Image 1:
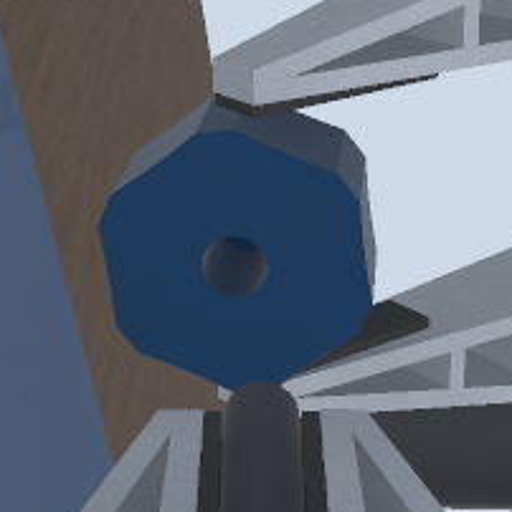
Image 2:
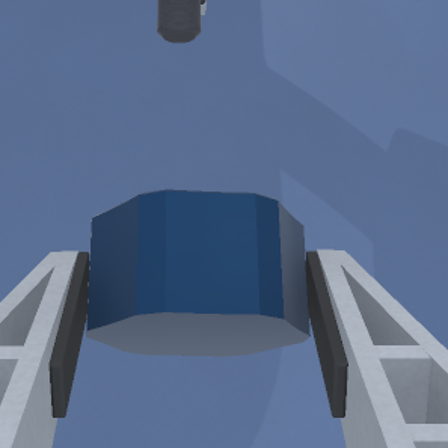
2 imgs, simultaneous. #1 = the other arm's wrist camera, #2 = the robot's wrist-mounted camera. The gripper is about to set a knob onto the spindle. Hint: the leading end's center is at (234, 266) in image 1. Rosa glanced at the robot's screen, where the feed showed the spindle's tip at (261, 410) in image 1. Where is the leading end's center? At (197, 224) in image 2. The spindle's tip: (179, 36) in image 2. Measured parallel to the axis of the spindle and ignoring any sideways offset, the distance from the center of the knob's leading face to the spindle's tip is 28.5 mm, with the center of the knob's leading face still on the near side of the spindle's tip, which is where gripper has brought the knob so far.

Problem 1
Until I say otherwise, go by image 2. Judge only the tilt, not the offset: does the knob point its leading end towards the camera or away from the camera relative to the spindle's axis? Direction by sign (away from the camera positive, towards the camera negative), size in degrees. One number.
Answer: 6
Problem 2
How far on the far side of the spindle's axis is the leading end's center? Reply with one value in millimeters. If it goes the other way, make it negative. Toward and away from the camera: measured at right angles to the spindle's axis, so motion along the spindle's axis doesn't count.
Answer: 2.8
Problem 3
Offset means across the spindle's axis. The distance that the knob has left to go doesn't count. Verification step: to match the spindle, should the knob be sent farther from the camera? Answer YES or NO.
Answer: NO
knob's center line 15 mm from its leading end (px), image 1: (249, 219)
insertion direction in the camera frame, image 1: [-0.01, 0.33, -0.95]
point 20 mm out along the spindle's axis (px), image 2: (178, 162)
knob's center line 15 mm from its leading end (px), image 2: (197, 328)
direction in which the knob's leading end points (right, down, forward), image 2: [0.00, -0.90, 0.44]
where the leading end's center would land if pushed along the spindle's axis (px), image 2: (196, 44)
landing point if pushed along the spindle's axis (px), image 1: (230, 384)
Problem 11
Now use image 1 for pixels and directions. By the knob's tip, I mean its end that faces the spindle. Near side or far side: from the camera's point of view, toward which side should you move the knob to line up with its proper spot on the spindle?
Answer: Far side
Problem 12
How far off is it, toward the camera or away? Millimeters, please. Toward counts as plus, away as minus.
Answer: +2.5 mm
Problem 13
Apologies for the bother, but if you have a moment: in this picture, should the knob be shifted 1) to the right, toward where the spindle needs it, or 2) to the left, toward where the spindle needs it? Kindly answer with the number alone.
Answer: 1
